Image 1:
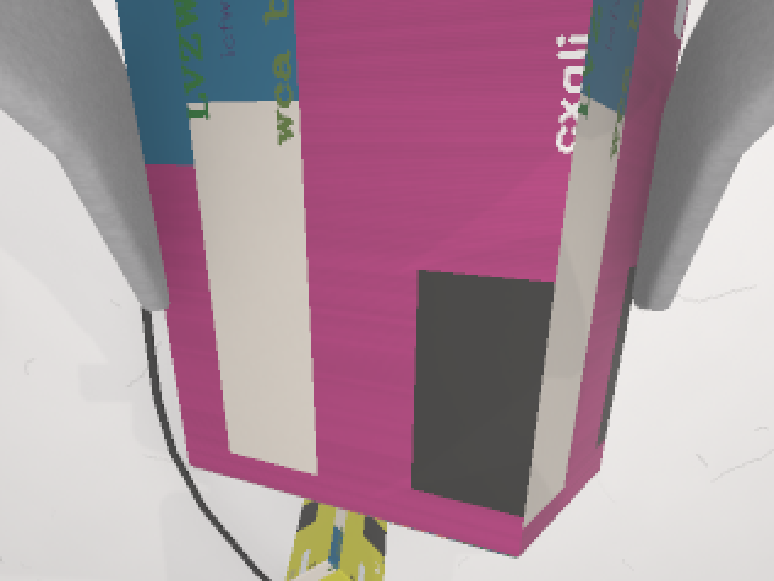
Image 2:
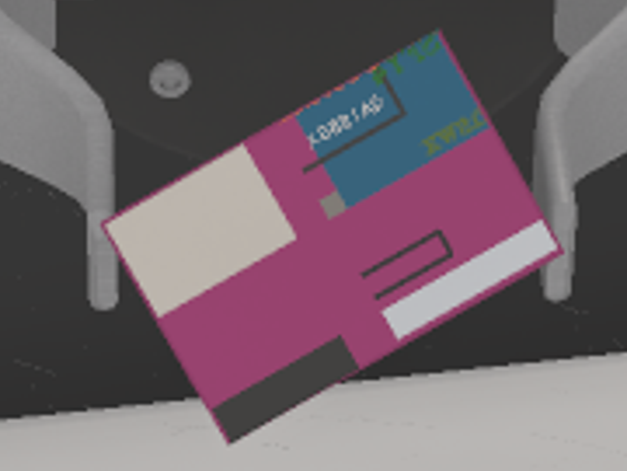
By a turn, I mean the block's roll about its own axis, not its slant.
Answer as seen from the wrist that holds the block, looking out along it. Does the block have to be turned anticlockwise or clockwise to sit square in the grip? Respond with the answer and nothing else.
Anticlockwise

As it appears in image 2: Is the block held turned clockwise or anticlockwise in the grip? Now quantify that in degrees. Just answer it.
Anticlockwise, 29°

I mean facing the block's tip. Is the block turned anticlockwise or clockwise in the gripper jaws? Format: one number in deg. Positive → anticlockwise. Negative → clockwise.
29

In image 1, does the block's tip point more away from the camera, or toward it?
Away
